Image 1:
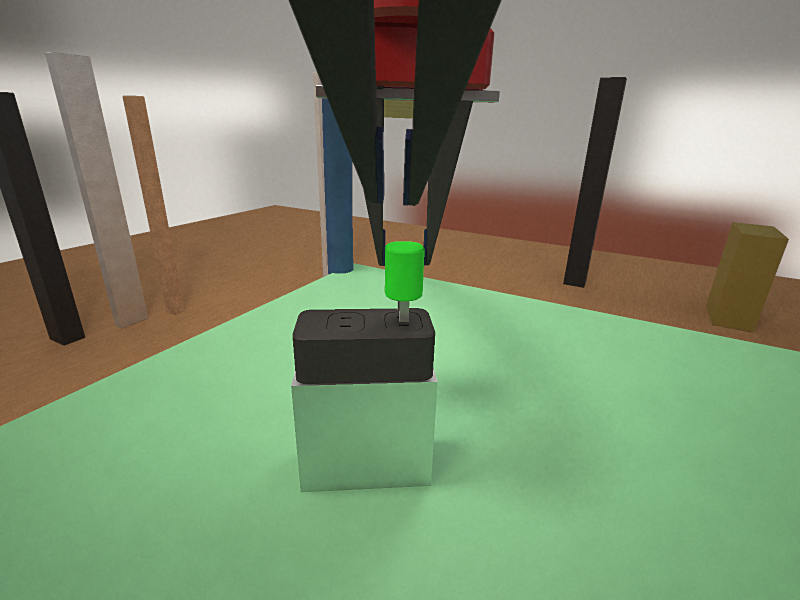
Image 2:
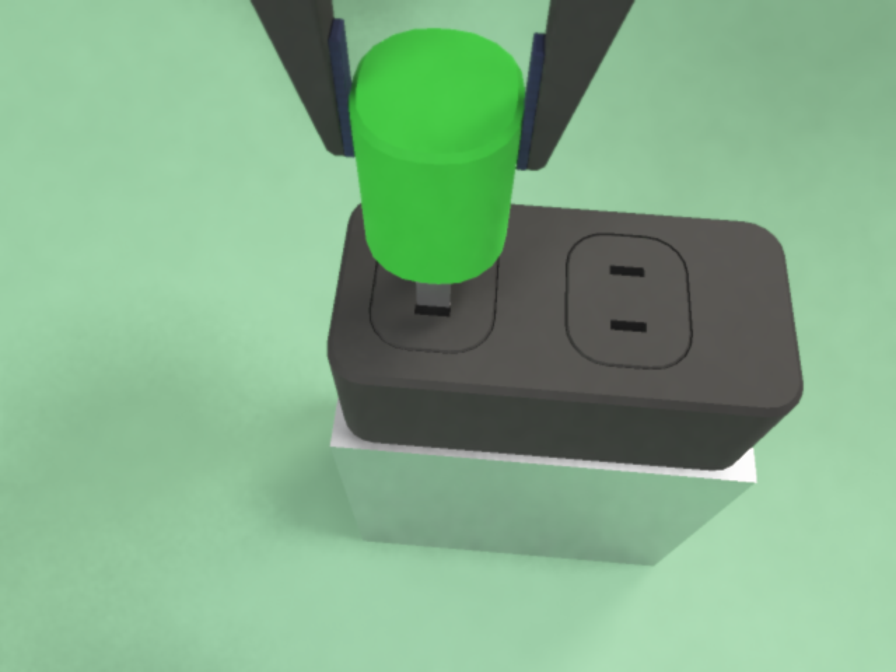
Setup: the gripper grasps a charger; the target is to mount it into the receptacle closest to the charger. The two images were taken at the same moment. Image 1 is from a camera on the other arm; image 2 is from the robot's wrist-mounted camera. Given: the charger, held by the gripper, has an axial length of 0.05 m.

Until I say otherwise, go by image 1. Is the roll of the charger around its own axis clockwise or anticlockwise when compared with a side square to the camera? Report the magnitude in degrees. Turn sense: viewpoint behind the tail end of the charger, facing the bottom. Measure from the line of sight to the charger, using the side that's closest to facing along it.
6° anticlockwise
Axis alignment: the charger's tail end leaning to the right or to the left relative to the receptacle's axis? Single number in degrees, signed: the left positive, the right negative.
0
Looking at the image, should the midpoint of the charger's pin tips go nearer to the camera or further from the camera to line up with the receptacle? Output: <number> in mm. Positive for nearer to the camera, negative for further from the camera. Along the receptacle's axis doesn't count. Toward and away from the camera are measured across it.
-0.2
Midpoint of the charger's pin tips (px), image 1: [403, 317]
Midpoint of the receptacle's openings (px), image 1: [403, 321]
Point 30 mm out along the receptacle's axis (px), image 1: [404, 279]
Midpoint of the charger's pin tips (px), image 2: [436, 275]
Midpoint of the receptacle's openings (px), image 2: [435, 283]
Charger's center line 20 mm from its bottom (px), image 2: [436, 214]
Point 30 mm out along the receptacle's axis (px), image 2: [435, 187]
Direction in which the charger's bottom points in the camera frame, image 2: [-0.02, 0.46, 0.89]
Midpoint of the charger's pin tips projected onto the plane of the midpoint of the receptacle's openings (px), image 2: [436, 282]
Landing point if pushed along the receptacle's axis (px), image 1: [402, 321]
